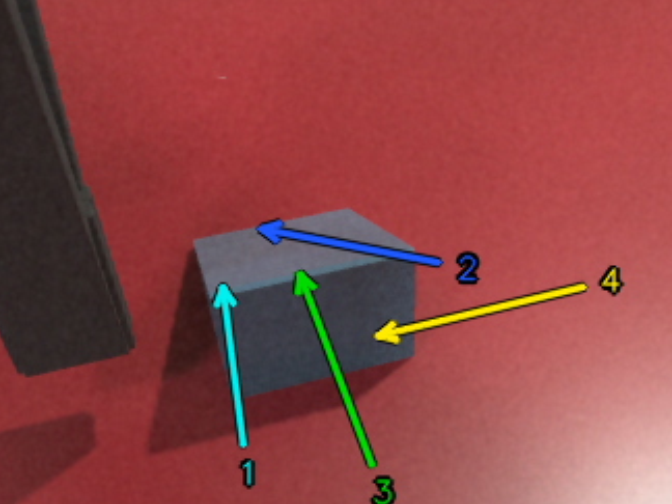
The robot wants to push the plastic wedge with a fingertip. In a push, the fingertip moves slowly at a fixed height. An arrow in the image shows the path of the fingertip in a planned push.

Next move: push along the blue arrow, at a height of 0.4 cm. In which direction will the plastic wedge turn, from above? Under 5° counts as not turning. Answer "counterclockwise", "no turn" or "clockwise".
counterclockwise
